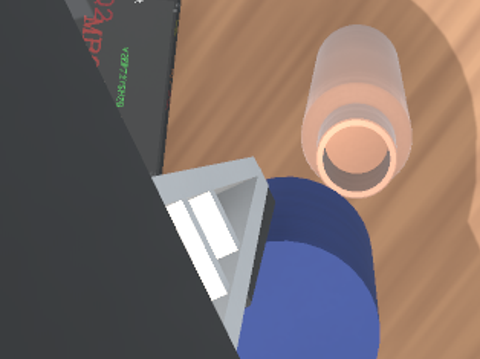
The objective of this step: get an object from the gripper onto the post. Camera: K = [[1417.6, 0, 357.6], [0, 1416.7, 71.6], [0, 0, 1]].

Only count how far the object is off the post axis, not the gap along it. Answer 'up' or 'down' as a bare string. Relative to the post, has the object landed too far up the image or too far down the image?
up

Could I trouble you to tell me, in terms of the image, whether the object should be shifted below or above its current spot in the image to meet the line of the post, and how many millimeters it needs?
Below, 7 mm

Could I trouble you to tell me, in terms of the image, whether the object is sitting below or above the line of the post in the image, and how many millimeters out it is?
Above, 7 mm

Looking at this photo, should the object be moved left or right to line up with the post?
It should be moved right.

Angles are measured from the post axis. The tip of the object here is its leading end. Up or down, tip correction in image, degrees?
Down 3°

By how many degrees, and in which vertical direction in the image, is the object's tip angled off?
3° up
